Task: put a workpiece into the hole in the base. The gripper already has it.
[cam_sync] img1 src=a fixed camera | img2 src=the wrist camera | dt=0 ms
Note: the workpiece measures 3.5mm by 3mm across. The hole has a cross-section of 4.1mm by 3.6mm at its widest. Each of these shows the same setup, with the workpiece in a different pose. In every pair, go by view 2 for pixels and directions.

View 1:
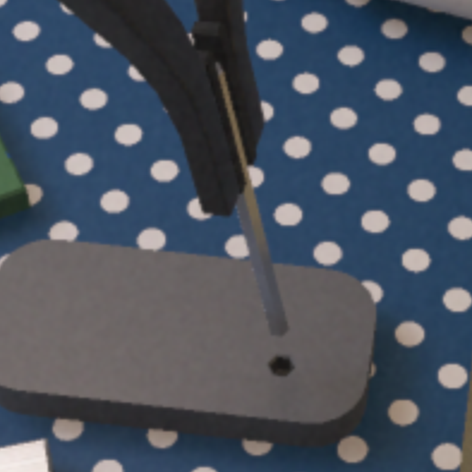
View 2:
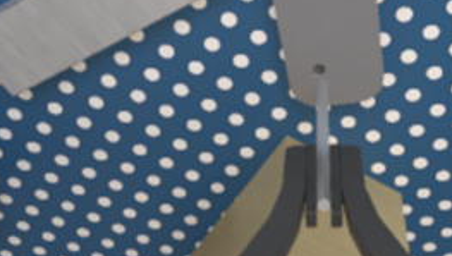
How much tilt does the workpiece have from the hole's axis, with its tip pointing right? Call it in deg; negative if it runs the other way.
0
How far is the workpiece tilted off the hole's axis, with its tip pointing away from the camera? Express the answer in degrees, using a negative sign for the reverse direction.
8
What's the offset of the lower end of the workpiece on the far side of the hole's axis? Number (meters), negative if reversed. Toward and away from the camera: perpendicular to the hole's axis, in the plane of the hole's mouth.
-0.0007

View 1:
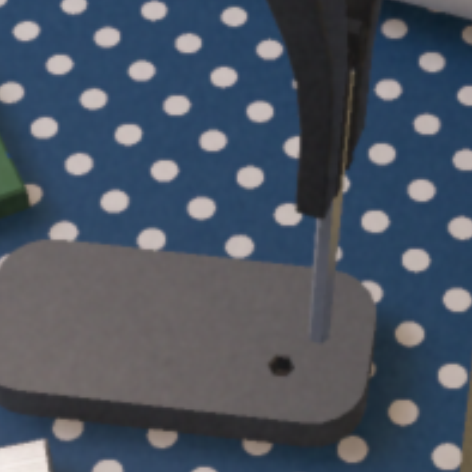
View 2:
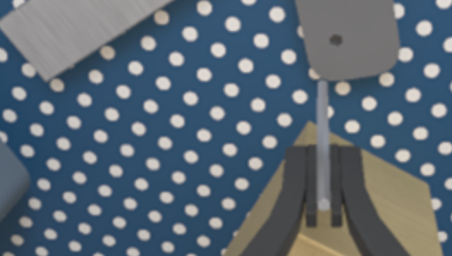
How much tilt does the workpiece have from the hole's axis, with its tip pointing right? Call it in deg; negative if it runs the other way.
-3
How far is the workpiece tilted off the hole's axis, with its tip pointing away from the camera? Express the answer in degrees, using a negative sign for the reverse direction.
-2
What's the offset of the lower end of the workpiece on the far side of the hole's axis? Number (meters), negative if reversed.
0.0078

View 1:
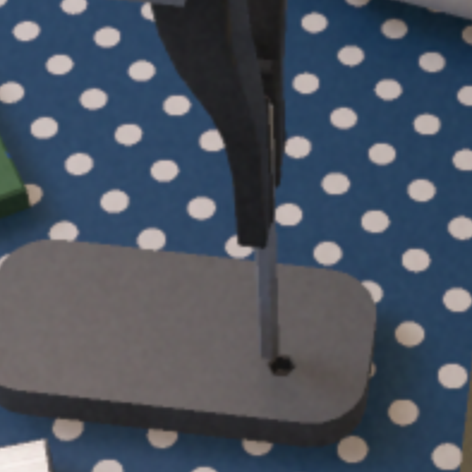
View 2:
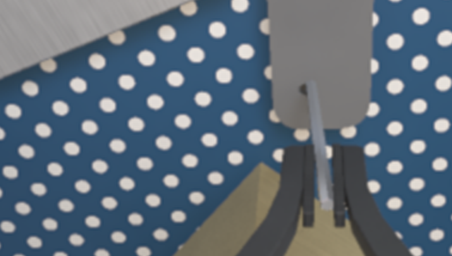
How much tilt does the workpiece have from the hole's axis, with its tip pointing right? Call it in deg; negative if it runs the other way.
-2
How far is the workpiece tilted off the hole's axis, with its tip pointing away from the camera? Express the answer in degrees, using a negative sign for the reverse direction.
0
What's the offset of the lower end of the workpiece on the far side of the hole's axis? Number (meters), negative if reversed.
-0.0024

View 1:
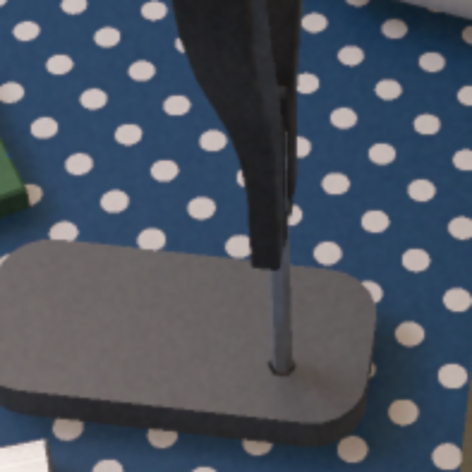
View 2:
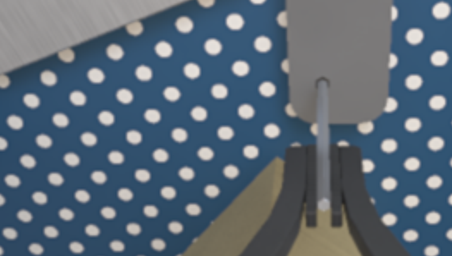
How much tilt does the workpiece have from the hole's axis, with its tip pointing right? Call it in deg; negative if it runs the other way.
0
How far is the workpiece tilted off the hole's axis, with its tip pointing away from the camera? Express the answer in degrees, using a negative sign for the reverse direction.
0
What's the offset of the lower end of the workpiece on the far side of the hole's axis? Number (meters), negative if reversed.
0.0000

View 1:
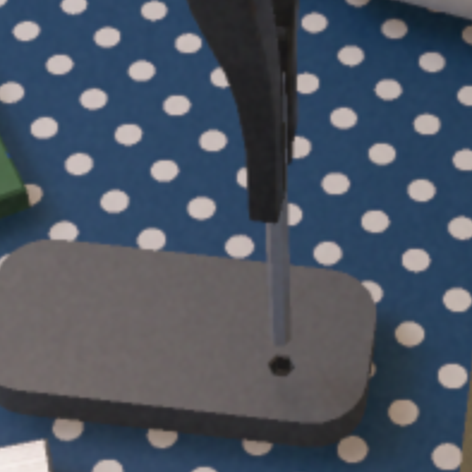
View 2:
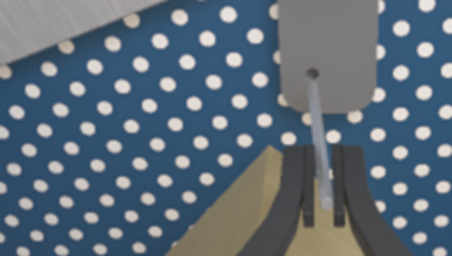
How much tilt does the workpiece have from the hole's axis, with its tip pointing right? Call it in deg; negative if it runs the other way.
-4
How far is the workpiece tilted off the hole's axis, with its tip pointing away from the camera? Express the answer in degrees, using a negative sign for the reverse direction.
1
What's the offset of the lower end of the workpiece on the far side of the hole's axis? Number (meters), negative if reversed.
-0.0001

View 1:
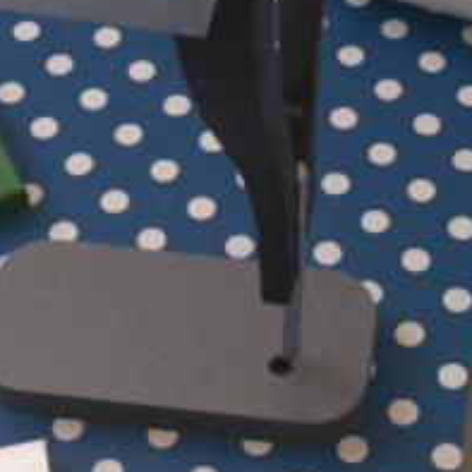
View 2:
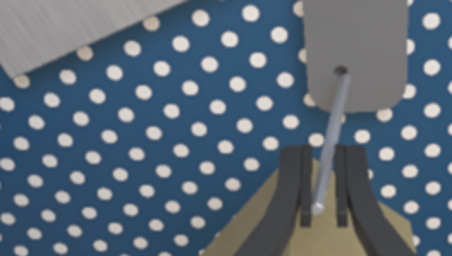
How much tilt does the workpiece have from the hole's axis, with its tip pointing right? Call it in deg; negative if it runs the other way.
9
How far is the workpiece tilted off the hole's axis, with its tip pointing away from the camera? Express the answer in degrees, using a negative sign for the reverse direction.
-3
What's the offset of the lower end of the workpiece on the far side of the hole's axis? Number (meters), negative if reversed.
0.0010
